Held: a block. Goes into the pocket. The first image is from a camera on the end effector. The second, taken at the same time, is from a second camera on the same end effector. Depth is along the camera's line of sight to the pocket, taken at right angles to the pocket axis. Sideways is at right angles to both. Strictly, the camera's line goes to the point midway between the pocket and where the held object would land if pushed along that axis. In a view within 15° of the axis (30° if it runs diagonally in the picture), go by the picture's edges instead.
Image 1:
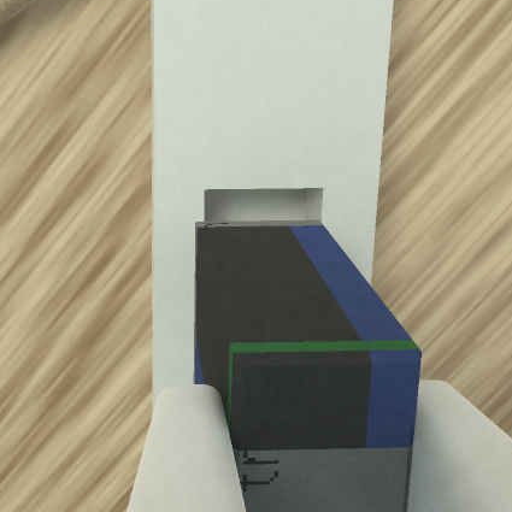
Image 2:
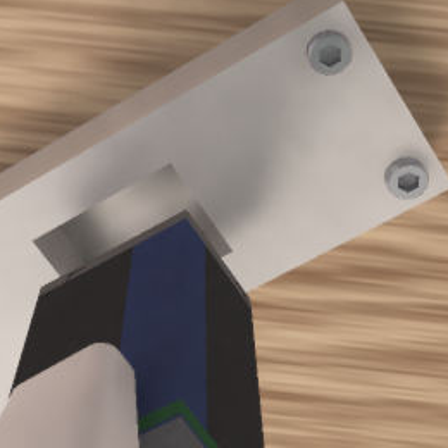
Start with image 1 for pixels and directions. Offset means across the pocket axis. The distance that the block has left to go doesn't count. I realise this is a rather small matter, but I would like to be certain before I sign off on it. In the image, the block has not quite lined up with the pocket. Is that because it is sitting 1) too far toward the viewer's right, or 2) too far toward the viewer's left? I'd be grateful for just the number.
2
